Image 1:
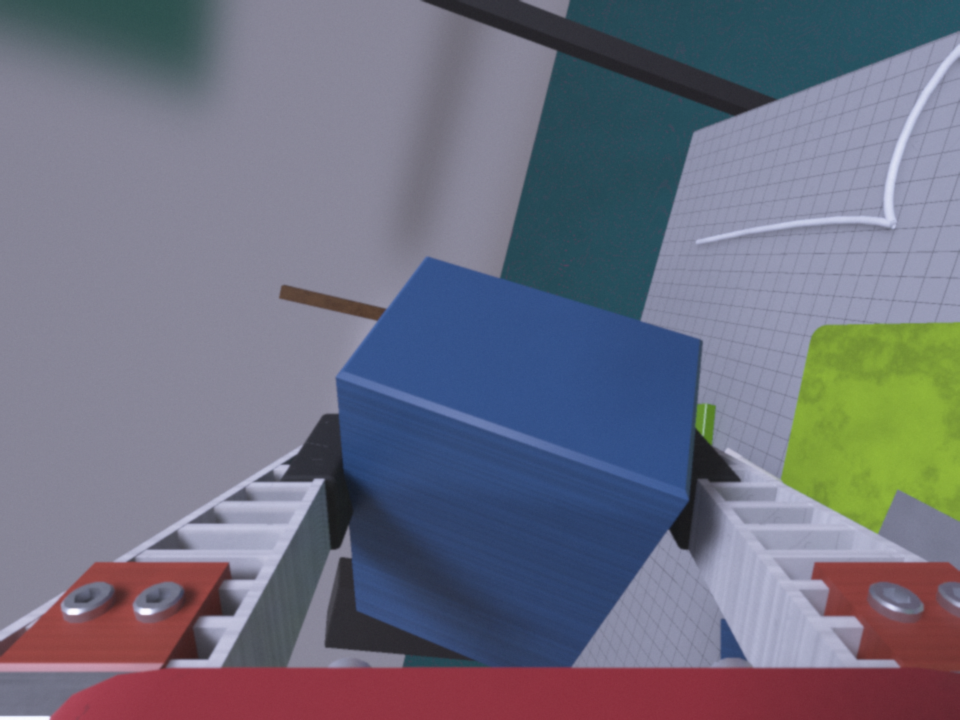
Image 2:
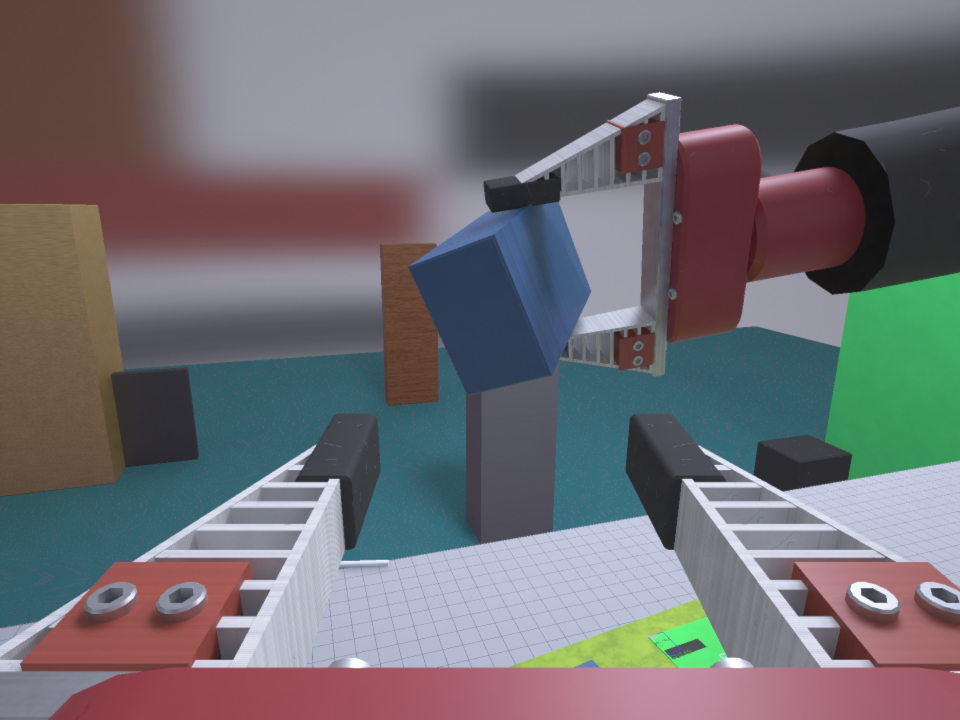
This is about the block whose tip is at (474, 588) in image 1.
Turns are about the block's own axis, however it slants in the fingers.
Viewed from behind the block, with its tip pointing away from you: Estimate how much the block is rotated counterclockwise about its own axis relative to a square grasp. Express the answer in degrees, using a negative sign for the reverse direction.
-19
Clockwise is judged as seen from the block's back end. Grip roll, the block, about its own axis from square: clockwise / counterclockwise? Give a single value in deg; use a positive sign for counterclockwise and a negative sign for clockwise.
-19
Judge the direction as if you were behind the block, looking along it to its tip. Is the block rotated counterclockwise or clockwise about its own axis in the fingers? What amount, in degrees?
19° clockwise
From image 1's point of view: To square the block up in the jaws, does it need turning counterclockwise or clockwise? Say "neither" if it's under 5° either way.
Counterclockwise
